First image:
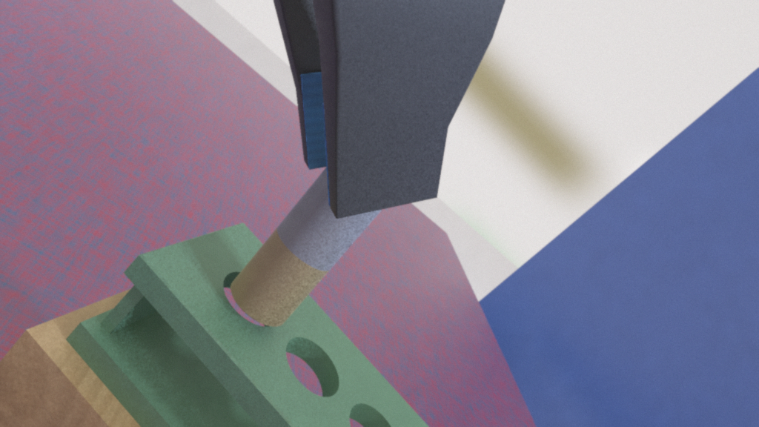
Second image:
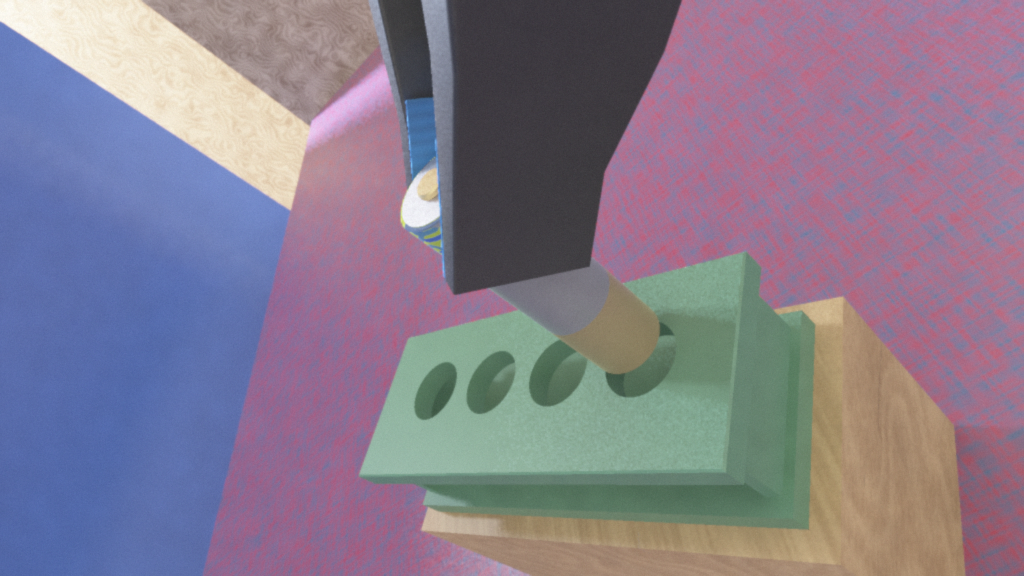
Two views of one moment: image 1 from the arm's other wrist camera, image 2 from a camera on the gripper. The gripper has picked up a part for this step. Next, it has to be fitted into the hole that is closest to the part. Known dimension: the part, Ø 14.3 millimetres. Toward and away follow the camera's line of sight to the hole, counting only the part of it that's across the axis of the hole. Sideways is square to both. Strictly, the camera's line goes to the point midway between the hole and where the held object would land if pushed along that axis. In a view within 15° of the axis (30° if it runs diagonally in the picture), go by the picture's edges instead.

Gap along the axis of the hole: 2.3 mm
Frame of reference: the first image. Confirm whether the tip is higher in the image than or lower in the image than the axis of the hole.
Lower
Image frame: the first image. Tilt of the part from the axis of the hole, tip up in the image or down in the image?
Down
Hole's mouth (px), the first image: [252, 298]
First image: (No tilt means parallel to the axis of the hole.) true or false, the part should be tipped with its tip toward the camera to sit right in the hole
false
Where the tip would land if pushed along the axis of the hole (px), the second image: [633, 344]
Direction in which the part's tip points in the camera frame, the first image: [-0.64, 0.74, 0.20]
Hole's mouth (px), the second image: [639, 358]
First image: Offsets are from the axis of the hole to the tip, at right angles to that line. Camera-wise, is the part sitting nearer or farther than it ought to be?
nearer
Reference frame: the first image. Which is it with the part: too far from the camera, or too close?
Too close to the camera, 3.4 mm.
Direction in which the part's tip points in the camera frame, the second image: [0.63, 0.47, 0.62]
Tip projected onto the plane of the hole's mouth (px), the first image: [251, 309]
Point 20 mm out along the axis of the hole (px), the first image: [310, 240]
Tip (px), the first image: [257, 303]
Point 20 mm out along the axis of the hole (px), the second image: [568, 304]
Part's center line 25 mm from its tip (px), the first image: [329, 218]
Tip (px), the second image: [626, 338]
